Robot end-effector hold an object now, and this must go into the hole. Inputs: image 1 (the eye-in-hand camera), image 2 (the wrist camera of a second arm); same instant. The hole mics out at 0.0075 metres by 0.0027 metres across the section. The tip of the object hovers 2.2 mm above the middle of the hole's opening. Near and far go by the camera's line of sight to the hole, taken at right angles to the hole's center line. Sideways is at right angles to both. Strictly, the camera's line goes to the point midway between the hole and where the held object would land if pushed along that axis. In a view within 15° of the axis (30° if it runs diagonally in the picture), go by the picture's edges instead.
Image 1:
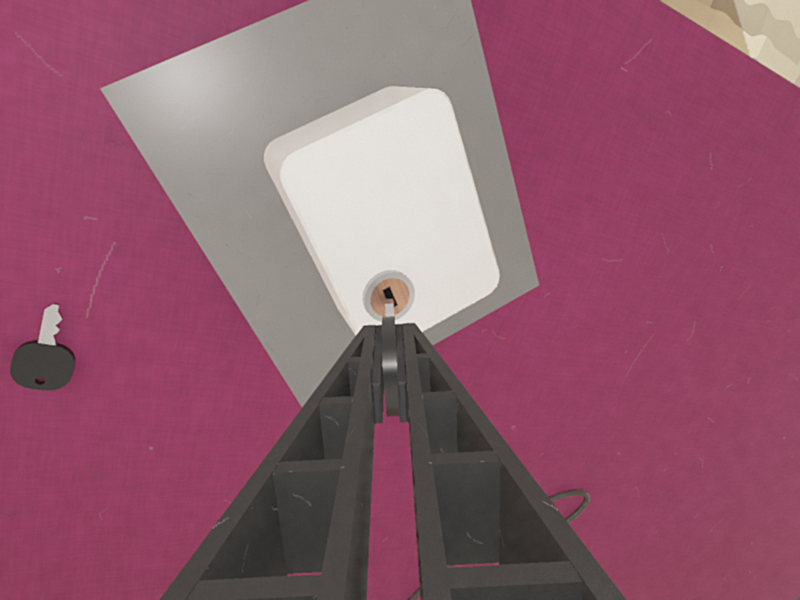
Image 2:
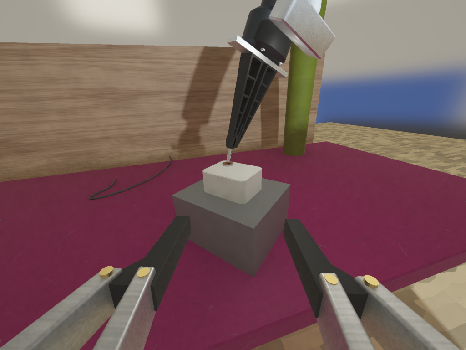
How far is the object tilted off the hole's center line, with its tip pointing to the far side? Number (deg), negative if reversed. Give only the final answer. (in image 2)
-17

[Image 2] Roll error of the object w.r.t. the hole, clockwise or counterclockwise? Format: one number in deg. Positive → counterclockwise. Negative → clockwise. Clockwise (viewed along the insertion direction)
-17

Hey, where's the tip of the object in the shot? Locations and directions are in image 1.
[389, 301]

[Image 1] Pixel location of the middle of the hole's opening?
[390, 297]

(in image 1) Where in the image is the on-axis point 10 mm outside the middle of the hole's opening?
[401, 310]

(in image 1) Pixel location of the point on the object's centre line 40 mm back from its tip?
[391, 388]

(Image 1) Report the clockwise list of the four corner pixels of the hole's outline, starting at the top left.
[382, 290], [389, 286], [397, 305], [390, 309]

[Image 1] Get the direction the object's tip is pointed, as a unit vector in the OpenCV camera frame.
[-0.03, -0.54, 0.84]

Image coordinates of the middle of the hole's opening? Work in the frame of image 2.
[227, 163]

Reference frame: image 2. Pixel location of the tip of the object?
[228, 161]

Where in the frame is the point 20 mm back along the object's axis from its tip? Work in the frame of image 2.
[230, 148]

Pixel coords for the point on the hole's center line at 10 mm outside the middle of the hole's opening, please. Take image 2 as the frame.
[227, 156]

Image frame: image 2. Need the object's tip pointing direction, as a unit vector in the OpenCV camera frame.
[-0.16, 0.98, 0.10]

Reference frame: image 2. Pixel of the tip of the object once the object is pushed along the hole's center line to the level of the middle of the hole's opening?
[228, 162]

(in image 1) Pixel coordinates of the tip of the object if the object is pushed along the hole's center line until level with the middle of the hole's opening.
[387, 299]
